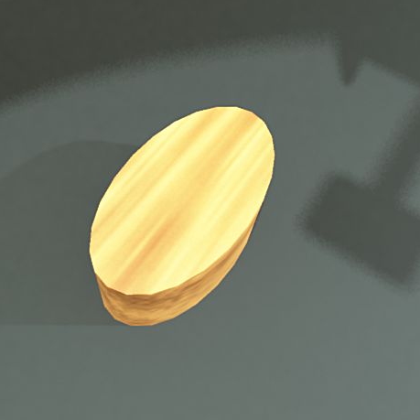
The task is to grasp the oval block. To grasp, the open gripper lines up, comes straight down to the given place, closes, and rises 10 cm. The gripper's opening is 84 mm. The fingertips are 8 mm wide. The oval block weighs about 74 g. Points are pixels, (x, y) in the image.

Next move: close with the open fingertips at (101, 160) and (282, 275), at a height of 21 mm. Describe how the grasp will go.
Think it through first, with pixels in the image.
Way in: clear.
The fingers overlap it by 14 mm from their tips.
Width at the pads: 50 mm
Once gripped, the pads press on it head-on.
Weight: about 74 g
Center of mass: (185, 212), 2 mm horizontally from the middle of where it's gripped
The pads can hold that.
Answer: It's held firmly, and lifts cleanly.
